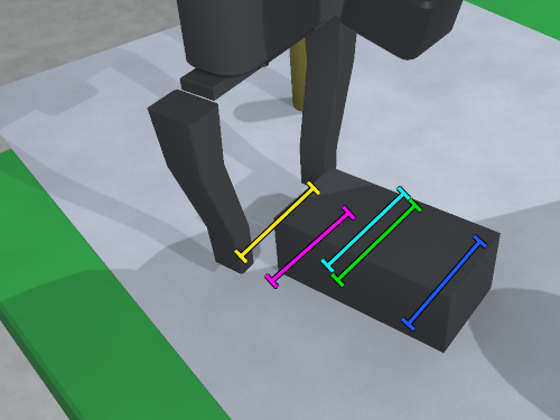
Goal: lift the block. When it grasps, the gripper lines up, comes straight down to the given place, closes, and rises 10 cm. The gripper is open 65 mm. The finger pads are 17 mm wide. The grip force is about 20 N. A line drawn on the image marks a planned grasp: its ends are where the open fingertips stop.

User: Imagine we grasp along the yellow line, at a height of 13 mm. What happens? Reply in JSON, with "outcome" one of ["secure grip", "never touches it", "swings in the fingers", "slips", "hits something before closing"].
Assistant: {"outcome": "never touches it"}
